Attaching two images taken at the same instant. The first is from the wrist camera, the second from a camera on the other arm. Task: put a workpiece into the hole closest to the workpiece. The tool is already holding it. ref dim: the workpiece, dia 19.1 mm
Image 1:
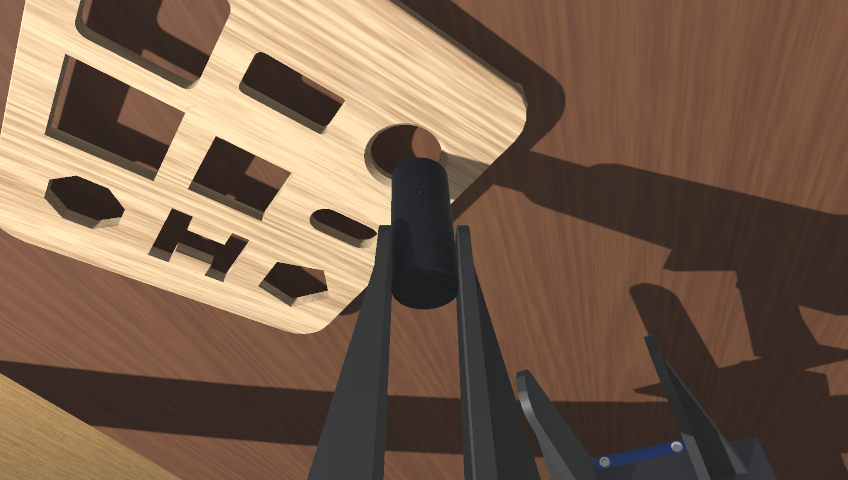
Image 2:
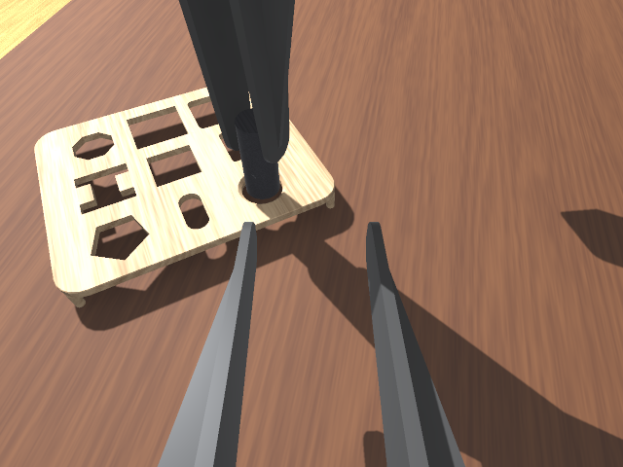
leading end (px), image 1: (419, 180)
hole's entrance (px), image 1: (406, 158)
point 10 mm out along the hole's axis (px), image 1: (406, 177)
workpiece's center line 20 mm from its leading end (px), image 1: (421, 221)
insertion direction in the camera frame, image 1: [-0.02, -0.73, 0.69]
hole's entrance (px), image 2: (261, 186)
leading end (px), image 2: (263, 186)
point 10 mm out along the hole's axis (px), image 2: (260, 173)
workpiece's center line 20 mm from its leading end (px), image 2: (259, 160)
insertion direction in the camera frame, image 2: [0.01, 0.60, 0.80]
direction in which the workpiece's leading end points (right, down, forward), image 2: [0.00, 0.60, 0.80]
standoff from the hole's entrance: 0.59 cm
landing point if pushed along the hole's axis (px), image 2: (264, 193)
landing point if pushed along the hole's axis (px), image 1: (419, 169)

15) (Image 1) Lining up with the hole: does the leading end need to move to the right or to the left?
left

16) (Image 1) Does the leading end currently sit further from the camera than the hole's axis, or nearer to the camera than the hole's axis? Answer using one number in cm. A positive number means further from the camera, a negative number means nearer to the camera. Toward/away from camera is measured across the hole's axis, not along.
0.46

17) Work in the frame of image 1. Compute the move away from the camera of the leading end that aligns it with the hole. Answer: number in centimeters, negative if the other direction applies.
-0.46

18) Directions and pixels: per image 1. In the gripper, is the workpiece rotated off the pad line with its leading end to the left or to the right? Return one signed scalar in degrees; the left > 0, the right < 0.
2

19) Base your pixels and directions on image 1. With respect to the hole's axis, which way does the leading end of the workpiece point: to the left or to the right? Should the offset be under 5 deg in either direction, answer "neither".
neither

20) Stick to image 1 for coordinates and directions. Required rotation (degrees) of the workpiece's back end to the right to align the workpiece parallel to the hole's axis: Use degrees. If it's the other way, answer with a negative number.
-1

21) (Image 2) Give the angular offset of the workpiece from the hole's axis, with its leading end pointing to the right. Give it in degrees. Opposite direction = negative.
-1

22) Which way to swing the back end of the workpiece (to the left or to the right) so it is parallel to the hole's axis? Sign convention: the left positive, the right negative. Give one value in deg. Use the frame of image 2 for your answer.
1
